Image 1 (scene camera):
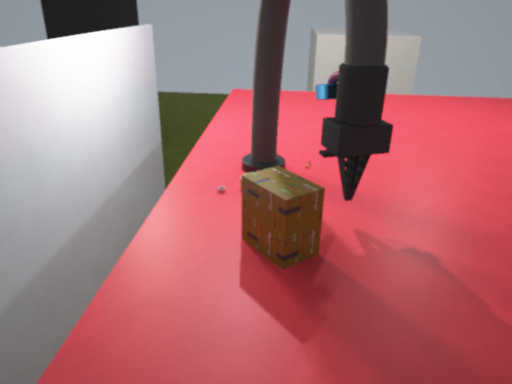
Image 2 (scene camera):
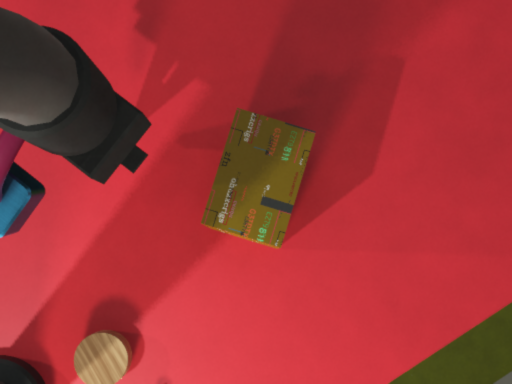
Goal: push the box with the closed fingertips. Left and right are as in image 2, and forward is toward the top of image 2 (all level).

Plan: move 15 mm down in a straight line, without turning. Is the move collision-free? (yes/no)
yes
